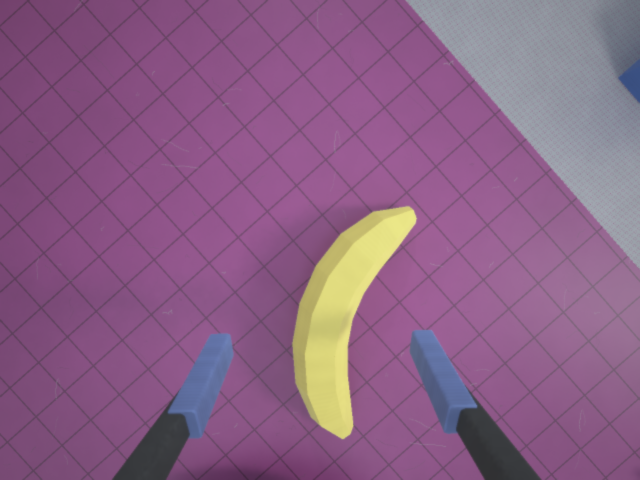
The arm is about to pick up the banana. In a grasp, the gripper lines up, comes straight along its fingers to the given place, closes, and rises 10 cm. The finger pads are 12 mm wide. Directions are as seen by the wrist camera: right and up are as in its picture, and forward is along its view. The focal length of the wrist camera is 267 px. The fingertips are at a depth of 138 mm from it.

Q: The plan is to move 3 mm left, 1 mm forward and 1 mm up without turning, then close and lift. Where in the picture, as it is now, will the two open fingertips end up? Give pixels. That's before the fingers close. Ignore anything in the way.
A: (228, 342) and (404, 339)

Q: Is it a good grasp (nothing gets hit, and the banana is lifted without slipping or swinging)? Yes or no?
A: No

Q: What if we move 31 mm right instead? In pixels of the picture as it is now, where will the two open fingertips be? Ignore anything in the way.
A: (292, 344) and (470, 341)

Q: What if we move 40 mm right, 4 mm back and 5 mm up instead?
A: (309, 337) and (492, 334)

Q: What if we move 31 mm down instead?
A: (232, 404) and (410, 401)

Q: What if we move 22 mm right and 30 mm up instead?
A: (274, 286) and (452, 283)

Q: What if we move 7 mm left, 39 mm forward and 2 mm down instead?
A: (241, 325) and (380, 322)
